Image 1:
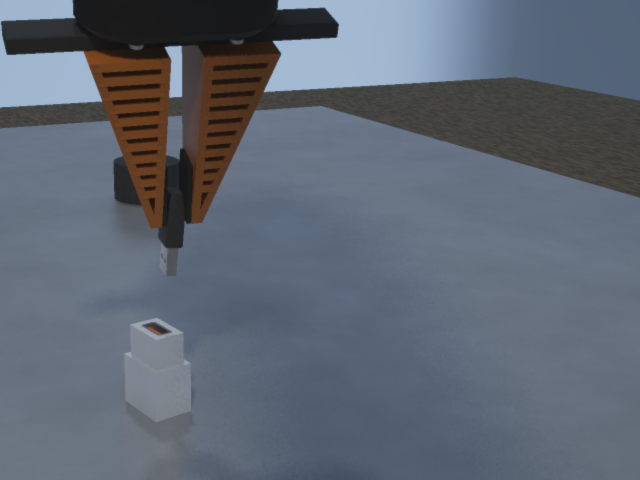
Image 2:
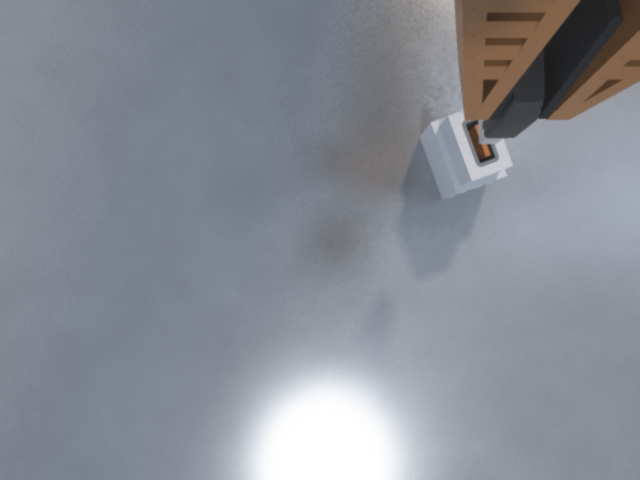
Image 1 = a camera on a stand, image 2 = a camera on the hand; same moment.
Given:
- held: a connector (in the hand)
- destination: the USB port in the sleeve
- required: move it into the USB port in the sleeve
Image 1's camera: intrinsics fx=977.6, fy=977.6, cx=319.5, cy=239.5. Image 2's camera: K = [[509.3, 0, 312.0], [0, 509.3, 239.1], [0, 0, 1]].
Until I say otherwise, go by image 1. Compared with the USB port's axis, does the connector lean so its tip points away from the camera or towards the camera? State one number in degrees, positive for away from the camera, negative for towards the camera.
-0.4
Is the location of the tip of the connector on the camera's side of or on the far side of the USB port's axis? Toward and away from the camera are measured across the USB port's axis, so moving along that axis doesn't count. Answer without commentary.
Far side
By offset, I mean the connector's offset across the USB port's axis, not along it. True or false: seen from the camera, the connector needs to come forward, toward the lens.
True
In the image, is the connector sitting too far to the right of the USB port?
Yes
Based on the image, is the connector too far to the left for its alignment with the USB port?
No
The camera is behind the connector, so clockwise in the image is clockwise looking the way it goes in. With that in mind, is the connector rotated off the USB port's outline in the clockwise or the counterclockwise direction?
It's rotated off in the clockwise direction.
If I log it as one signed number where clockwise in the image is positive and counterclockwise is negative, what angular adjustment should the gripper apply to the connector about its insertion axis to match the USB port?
-19.7°
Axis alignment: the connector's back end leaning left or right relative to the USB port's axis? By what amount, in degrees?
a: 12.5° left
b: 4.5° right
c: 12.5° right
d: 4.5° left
b
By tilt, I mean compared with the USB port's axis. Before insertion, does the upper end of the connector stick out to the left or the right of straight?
right
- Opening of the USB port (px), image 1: (156, 328)
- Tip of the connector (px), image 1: (168, 271)
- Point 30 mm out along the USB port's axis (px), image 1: (155, 258)
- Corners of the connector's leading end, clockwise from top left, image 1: (159, 266), (170, 266), (177, 276), (165, 276)
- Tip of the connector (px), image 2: (488, 119)
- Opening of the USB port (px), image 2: (480, 140)
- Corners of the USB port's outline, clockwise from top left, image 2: (465, 123), (481, 118), (495, 157), (479, 163)
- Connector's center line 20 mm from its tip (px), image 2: (509, 94)
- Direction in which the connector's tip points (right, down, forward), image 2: [0.12, 0.02, 0.99]
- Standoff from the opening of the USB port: 24.0 mm
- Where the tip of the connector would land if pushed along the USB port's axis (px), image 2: (463, 139)
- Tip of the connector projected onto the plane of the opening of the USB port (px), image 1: (168, 327)
